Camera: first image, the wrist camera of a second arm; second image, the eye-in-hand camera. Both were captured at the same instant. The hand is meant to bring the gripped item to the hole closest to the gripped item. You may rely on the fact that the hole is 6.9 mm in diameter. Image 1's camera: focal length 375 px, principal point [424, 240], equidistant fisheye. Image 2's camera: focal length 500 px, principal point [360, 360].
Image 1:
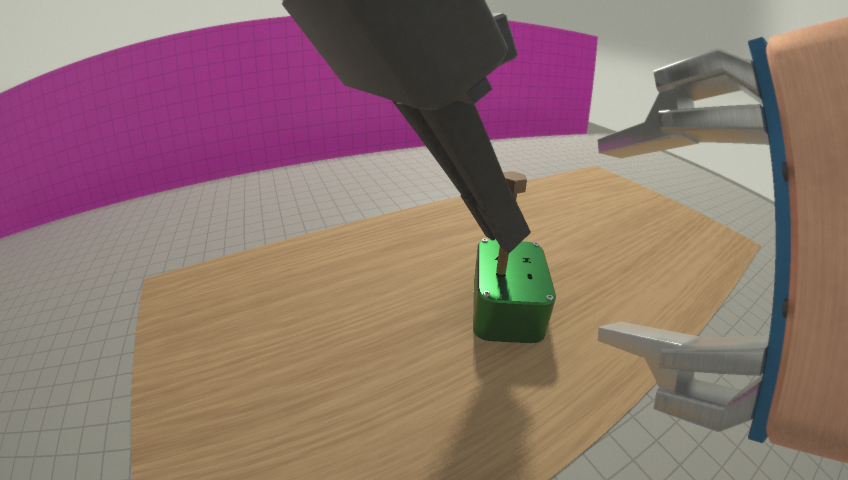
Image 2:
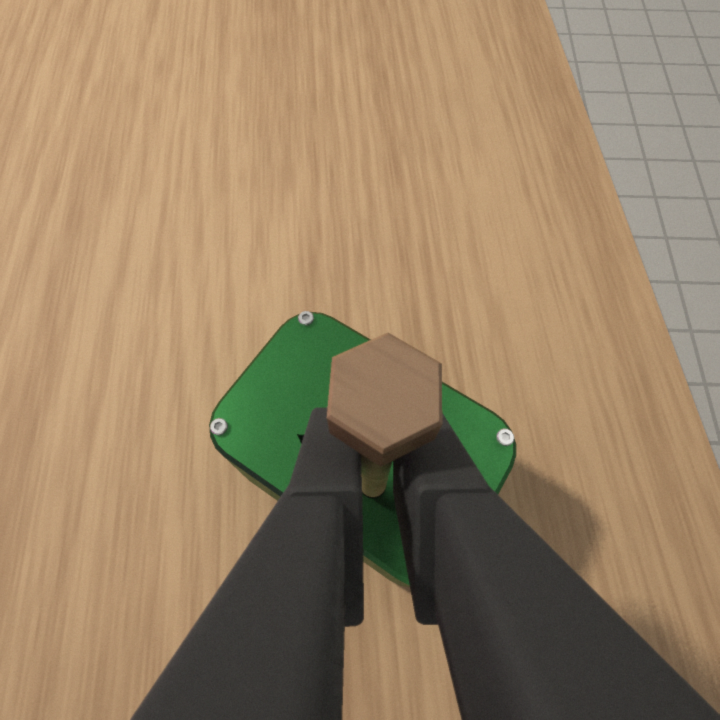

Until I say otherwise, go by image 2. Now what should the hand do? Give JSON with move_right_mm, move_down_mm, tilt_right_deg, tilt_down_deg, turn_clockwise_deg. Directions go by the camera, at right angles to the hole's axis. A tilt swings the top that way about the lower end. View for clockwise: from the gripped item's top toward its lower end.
{"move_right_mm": 0.1, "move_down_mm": -0.1, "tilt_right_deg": 0, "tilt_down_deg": 0, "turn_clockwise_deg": 0}
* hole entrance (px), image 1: [500, 274]
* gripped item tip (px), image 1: [501, 271]
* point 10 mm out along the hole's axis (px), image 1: [502, 262]
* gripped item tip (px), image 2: [372, 483]
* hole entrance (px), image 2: [373, 484]
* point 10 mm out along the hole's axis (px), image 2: [374, 477]
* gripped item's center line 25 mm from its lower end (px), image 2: [375, 460]
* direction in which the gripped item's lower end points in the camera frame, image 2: [0.00, 0.41, 0.91]
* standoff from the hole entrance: 2.5 mm
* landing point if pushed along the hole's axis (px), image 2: [372, 485]
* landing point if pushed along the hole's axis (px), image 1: [500, 274]
